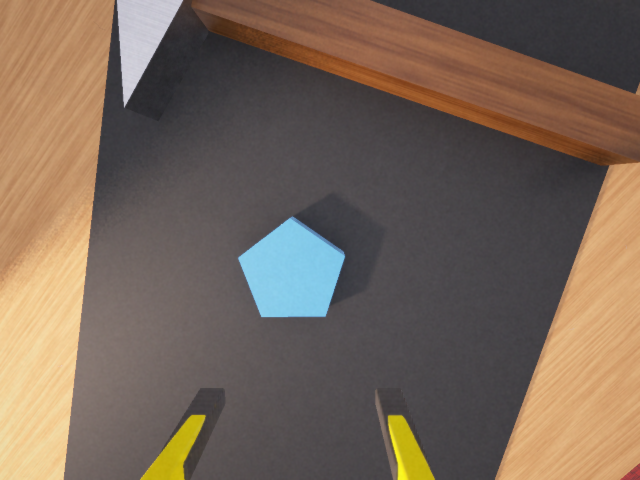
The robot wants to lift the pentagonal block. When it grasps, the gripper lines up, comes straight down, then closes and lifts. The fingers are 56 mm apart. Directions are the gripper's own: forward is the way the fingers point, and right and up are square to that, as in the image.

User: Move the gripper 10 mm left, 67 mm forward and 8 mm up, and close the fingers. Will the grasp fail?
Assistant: No

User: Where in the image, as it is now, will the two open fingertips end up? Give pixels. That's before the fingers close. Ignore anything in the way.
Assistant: [244, 308] and [340, 308]

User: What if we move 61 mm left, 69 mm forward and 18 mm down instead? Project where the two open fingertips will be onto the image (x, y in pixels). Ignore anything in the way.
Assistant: [161, 348] and [254, 348]

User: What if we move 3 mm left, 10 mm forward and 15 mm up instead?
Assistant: [223, 344] and [364, 344]
